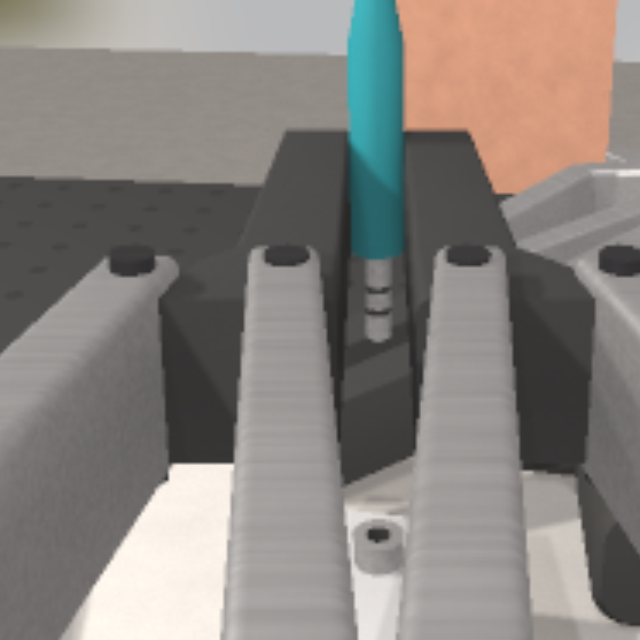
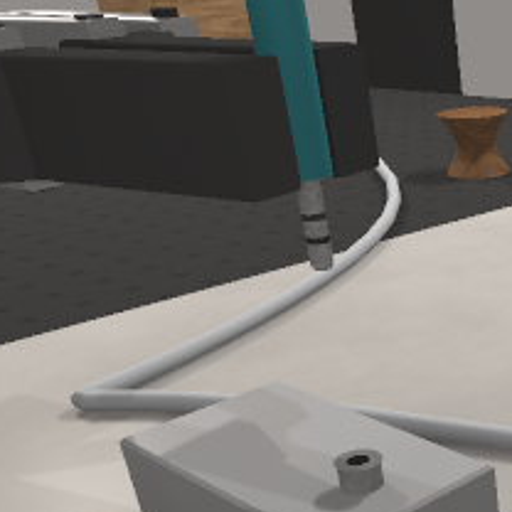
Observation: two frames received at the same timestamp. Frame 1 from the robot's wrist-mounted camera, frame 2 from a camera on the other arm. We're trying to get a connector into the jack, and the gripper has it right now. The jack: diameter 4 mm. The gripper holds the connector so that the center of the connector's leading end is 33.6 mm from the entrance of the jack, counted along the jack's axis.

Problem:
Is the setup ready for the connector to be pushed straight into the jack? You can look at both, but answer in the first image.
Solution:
Yes. It's lined up and straight, so slide it straight in.
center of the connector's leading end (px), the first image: [378, 338]
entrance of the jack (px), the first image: [378, 534]
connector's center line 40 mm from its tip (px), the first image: [375, 70]
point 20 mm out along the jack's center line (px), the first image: [378, 420]
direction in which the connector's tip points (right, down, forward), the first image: [0.01, 0.94, 0.33]
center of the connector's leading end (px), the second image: [323, 268]
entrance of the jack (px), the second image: [358, 460]
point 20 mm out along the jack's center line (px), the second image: [337, 351]
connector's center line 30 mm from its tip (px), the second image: [285, 58]
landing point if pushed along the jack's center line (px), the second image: [358, 460]
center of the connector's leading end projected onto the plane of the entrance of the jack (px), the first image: [378, 534]
